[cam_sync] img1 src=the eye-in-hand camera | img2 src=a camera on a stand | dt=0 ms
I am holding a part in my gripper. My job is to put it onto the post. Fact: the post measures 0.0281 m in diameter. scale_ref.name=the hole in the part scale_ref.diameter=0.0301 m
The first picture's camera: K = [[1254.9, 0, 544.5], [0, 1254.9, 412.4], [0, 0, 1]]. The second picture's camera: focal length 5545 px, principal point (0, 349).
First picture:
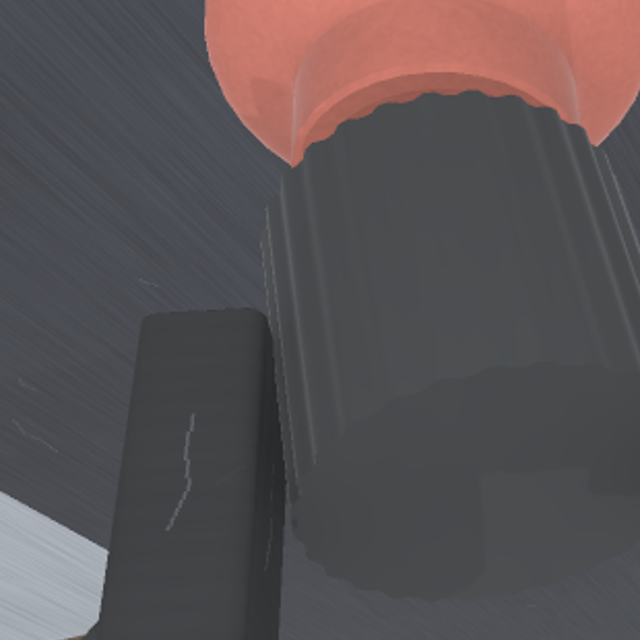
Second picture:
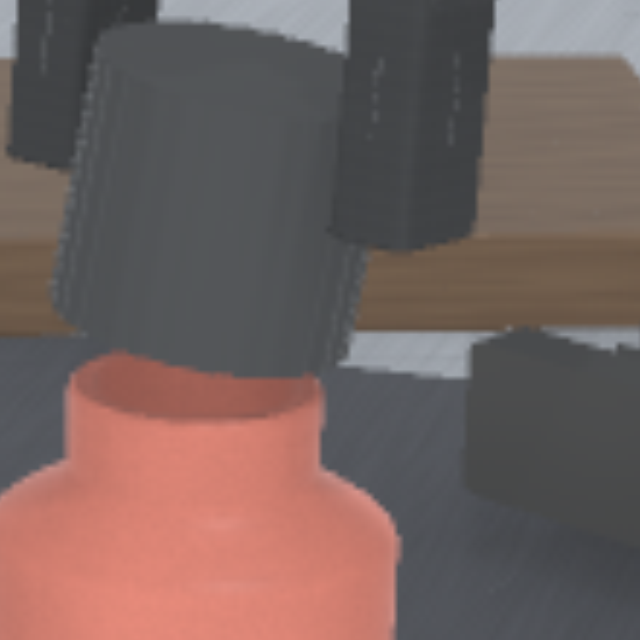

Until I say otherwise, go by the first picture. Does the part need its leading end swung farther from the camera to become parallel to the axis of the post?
No
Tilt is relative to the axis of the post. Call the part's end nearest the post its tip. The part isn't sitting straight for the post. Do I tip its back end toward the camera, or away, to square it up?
Away
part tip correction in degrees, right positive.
7
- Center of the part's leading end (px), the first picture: (444, 235)
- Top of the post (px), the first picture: (439, 177)
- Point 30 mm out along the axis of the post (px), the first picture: (451, 447)
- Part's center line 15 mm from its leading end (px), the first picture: (472, 358)
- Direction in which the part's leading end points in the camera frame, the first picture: [-0.21, -0.79, 0.58]
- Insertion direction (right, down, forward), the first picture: [-0.08, -0.85, 0.52]
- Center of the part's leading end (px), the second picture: (199, 322)
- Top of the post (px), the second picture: (195, 383)
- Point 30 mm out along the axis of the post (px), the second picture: (204, 121)
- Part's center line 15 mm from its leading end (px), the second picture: (224, 194)
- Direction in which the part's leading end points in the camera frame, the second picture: [-0.17, 0.93, 0.33]
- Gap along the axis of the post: 7.1 mm
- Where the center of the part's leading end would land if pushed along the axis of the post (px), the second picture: (197, 383)
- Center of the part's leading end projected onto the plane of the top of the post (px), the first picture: (442, 177)
